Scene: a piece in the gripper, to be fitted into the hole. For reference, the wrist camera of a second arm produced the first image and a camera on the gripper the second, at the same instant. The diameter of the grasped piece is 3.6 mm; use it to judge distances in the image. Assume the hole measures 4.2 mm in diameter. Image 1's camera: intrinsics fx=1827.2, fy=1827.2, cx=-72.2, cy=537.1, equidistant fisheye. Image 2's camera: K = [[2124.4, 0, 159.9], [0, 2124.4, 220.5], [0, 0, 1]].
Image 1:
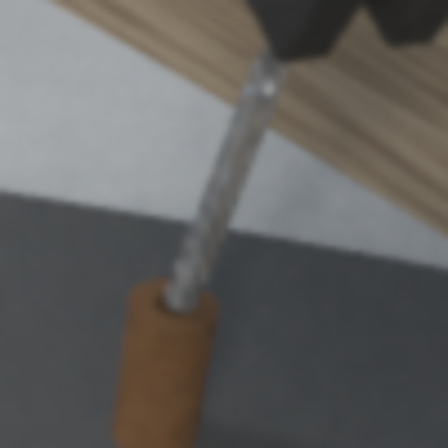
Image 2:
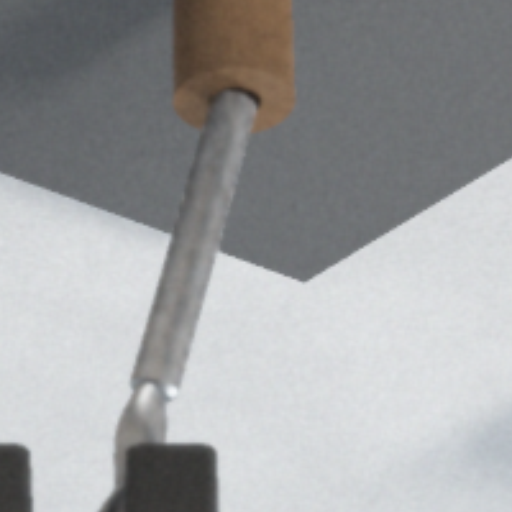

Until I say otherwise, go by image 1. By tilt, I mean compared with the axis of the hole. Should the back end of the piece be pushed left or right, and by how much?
Left, 11°
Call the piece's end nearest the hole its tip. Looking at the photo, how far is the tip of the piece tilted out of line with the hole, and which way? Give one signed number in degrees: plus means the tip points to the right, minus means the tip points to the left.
-11°
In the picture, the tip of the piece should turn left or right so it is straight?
right
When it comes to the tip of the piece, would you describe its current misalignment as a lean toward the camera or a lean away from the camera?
Toward
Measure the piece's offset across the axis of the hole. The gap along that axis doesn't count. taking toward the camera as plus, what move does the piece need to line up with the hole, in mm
-0.8 mm
